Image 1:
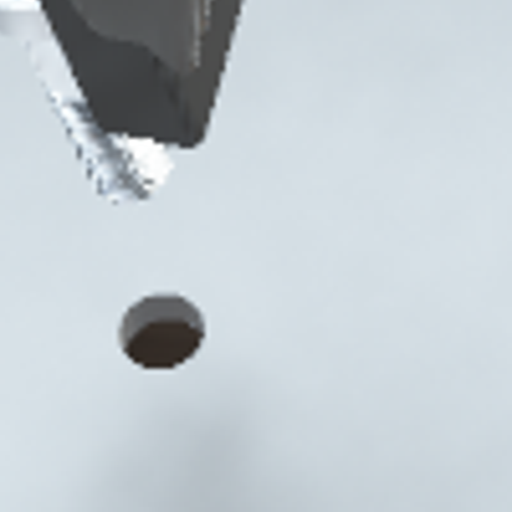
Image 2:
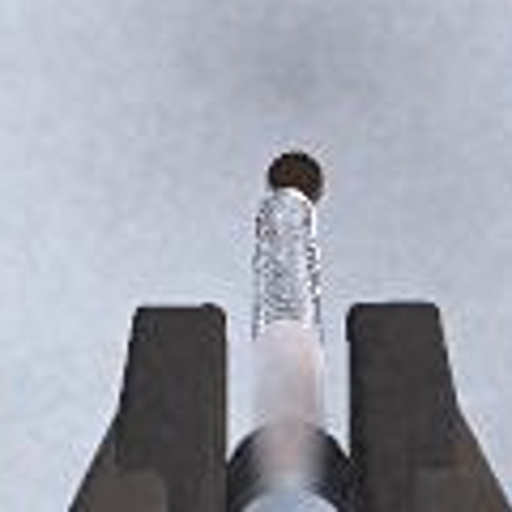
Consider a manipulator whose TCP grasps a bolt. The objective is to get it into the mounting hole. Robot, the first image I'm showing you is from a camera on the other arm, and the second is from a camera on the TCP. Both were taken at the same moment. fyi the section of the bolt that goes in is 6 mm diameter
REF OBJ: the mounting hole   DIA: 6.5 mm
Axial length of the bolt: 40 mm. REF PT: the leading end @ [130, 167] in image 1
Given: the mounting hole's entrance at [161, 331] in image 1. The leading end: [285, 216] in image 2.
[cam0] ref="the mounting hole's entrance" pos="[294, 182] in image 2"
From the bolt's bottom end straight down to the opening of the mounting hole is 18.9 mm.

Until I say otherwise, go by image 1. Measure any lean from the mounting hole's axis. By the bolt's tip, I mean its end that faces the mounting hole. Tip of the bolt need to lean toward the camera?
Yes
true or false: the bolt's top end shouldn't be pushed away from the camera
false
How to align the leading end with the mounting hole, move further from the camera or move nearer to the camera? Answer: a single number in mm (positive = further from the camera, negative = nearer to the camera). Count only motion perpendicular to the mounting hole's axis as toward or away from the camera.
-3.0
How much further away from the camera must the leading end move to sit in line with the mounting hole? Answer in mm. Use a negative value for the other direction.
-3.0
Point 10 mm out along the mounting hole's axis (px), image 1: [146, 265]
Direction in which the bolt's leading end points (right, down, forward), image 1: [0.03, 0.40, 0.92]
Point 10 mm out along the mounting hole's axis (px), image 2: [295, 214]
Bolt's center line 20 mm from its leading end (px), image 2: [287, 352]
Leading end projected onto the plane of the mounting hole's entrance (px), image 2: [285, 155]
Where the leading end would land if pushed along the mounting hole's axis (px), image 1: [159, 296]
